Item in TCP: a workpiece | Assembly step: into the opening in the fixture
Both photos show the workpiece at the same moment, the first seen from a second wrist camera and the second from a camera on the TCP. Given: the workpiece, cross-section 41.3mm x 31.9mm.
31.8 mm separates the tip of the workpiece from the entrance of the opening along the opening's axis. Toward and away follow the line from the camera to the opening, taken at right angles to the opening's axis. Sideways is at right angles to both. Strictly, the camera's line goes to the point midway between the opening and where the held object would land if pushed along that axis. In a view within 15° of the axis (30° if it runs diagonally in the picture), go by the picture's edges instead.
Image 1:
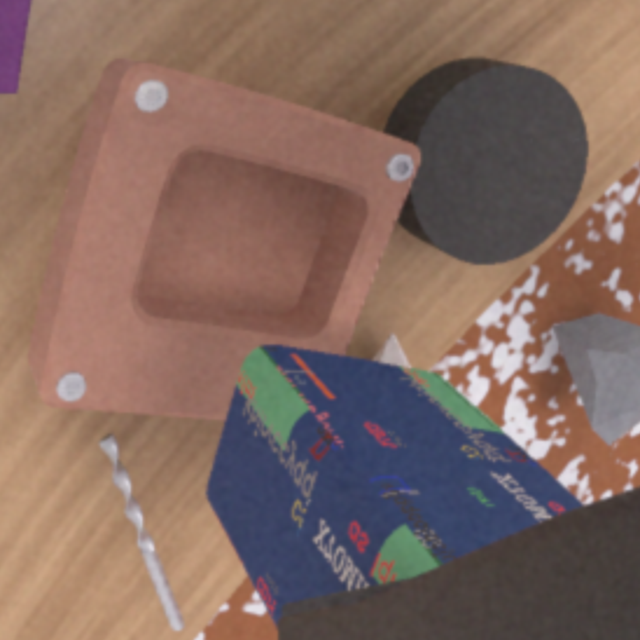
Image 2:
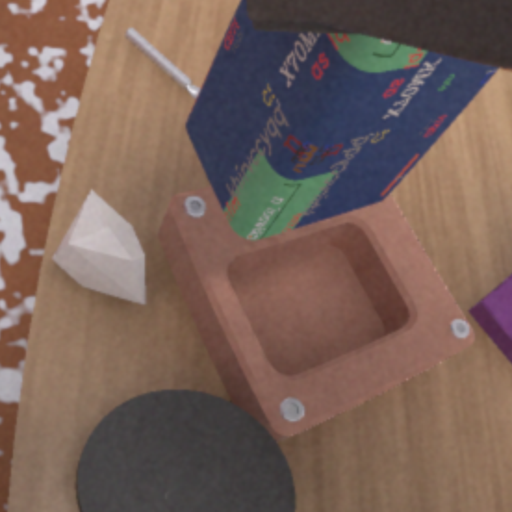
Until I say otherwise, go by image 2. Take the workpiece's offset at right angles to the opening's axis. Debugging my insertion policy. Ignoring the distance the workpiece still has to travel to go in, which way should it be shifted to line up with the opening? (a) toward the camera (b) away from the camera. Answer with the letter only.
a
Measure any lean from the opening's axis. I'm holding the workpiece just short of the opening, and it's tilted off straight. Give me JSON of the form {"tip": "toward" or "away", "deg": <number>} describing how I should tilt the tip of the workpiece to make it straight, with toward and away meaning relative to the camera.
{"tip": "away", "deg": 3}
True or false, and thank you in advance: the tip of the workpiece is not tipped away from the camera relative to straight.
True
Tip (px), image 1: [329, 438]
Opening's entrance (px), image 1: [258, 252]
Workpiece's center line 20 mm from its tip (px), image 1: [375, 495]
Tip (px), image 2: [289, 159]
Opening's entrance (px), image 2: [323, 292]
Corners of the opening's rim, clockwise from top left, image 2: [221, 258], [359, 216], [419, 319], [281, 380]
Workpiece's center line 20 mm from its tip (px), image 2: [324, 106]
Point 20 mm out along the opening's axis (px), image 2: [354, 263]
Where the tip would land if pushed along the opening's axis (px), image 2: [250, 220]
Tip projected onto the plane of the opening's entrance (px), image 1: [264, 371]
